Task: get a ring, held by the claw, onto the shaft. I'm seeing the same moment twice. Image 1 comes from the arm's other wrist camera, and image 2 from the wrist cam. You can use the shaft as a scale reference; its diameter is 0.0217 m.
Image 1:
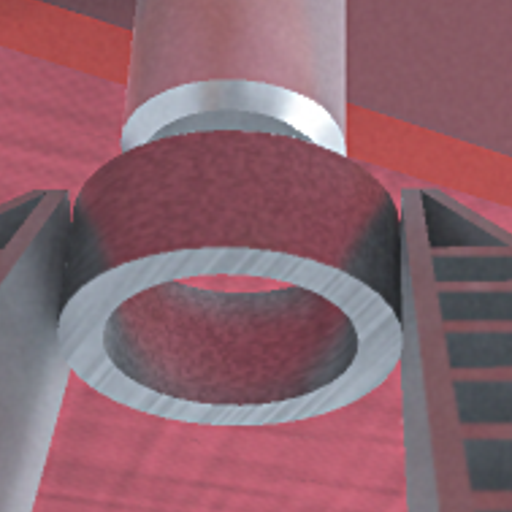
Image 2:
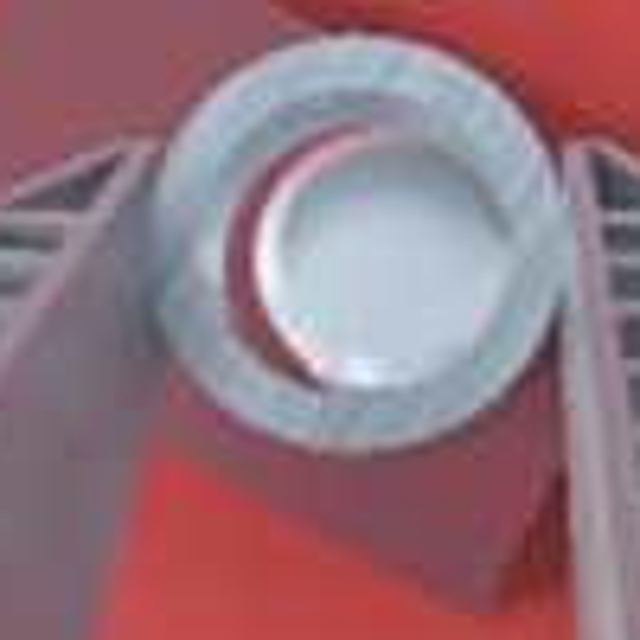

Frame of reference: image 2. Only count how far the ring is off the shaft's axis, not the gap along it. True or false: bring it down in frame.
False
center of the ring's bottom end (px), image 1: (237, 227)
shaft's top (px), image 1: (232, 167)
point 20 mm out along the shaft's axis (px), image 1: (222, 348)
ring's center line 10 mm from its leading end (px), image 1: (232, 321)
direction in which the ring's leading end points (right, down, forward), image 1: [-0.02, -0.77, 0.64]
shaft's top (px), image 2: (386, 252)
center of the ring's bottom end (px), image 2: (366, 266)
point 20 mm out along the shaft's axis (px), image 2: (369, 206)
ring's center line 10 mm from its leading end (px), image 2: (356, 245)
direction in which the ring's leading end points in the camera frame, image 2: [-0.03, 0.28, 0.96]
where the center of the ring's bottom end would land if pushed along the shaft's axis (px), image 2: (373, 283)
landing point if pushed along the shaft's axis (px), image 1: (241, 151)
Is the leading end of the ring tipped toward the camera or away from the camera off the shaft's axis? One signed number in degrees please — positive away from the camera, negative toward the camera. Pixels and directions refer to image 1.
0
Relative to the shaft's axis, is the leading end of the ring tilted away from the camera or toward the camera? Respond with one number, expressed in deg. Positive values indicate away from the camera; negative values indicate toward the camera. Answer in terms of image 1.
0
